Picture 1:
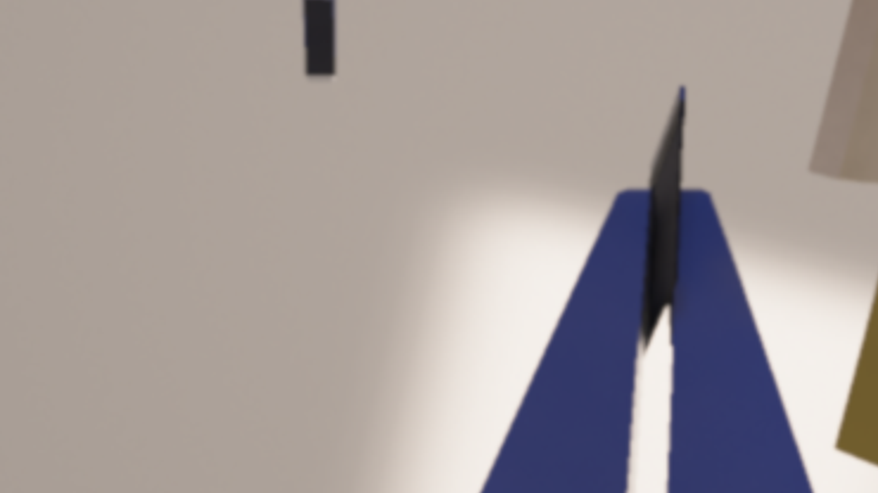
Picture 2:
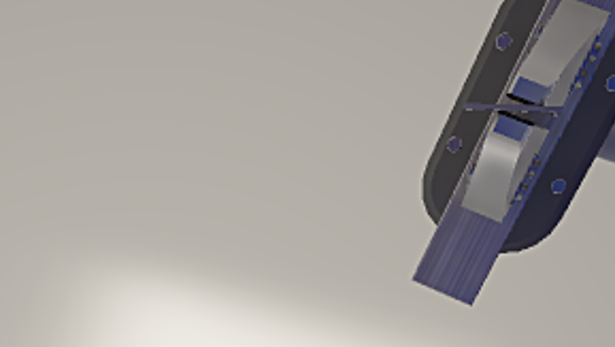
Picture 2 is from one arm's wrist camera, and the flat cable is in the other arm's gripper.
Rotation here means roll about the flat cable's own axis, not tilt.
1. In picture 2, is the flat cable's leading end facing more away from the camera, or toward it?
Toward
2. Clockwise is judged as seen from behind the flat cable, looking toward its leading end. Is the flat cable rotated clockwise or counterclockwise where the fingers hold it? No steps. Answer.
Clockwise
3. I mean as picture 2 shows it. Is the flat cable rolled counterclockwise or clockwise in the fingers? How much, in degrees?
Counterclockwise, 18°
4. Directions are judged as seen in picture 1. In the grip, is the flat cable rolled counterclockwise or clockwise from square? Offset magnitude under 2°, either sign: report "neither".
Clockwise
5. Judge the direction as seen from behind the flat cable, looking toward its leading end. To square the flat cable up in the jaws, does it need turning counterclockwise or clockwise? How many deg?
Counterclockwise, 18°
